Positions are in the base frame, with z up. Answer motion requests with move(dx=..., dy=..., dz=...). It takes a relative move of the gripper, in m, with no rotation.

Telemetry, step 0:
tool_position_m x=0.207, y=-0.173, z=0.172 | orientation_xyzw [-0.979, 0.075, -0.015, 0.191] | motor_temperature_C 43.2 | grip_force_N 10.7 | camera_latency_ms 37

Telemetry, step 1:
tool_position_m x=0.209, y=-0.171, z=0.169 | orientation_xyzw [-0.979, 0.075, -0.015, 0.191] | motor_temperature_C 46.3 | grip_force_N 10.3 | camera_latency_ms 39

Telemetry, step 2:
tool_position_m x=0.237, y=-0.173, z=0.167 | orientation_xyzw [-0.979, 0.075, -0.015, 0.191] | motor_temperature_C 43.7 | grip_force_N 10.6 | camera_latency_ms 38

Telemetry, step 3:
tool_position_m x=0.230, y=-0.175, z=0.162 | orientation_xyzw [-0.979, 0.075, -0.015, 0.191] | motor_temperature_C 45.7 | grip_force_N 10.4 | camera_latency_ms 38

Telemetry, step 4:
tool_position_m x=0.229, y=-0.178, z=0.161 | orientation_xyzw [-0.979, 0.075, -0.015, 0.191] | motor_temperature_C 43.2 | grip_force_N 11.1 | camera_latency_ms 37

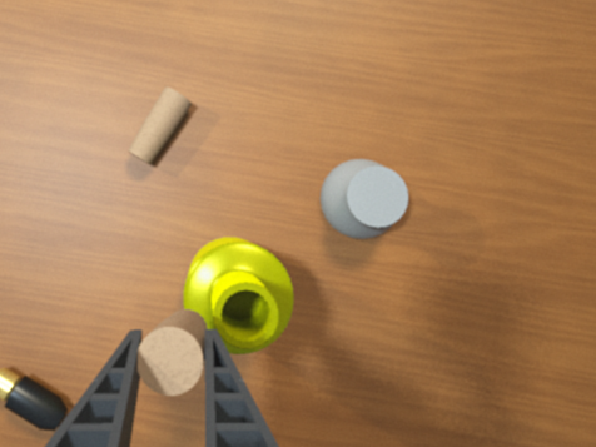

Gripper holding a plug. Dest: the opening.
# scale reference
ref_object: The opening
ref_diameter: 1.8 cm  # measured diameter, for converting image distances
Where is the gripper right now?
x=0.229, y=-0.178, z=0.161
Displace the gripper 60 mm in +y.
move(dx=0.000, dy=0.060, dz=0.000)
